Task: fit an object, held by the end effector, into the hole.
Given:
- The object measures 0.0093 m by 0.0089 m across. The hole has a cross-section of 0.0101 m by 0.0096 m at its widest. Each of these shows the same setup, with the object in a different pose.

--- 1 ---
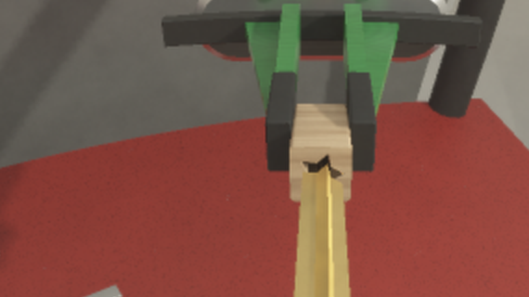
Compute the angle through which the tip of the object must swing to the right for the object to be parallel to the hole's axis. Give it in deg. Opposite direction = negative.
0

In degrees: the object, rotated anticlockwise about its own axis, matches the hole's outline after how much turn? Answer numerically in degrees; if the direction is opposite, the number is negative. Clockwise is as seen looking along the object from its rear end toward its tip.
0

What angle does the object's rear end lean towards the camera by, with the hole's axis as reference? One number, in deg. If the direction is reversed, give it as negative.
0
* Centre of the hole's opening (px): [320, 174]

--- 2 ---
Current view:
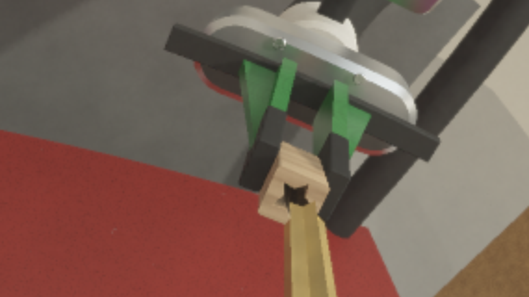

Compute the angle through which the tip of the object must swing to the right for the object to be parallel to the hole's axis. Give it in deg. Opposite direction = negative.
-1

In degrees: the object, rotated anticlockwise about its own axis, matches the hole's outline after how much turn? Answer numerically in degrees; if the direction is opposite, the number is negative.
-11

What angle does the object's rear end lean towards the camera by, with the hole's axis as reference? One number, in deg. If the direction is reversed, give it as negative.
-2
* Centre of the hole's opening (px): [293, 199]

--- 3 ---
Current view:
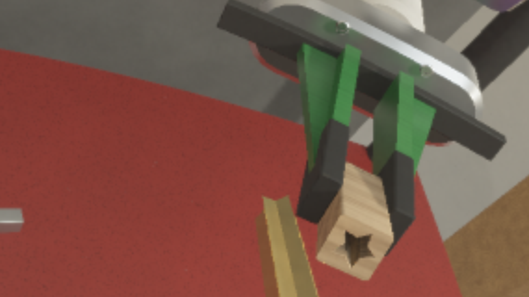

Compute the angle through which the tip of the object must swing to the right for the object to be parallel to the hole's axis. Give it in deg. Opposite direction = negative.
8

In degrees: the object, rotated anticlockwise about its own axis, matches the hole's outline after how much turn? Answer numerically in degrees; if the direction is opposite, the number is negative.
-7

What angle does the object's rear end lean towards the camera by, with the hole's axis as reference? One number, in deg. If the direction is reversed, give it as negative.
5
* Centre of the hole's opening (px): [354, 248]

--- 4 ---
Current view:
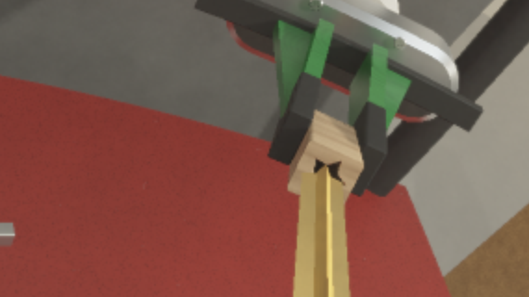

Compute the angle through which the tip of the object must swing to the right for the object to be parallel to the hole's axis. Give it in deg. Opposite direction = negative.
-1

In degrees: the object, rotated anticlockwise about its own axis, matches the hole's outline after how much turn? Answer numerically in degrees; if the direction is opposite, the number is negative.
-27

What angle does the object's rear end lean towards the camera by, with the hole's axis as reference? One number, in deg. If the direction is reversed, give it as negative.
-4
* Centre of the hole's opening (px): [325, 176]

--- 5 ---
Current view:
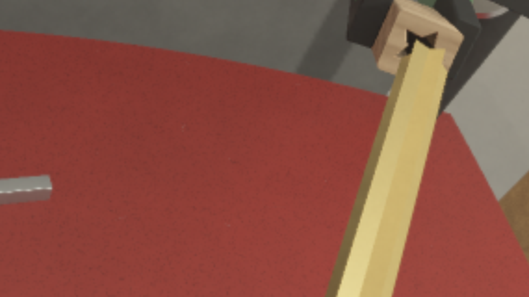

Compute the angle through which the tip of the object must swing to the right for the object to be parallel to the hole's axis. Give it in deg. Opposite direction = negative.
-15

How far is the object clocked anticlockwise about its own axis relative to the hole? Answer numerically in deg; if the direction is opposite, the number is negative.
-9

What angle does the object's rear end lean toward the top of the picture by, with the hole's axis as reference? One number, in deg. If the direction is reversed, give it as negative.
-25
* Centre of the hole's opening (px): [420, 50]

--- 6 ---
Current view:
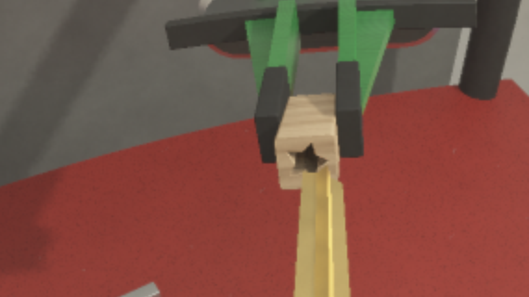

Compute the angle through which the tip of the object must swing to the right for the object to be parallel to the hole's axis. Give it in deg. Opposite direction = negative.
2

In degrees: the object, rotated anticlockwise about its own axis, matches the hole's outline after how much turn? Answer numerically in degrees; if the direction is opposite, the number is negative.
5

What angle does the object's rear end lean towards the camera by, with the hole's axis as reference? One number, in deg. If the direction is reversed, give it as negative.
1
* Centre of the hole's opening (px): [306, 162]

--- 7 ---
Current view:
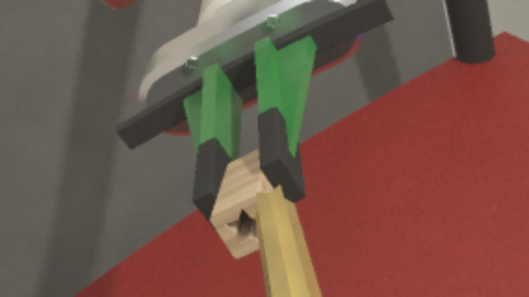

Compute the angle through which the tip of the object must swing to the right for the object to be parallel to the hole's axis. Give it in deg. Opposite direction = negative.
7

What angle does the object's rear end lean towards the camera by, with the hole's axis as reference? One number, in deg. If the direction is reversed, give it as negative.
5
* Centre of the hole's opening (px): [246, 227]
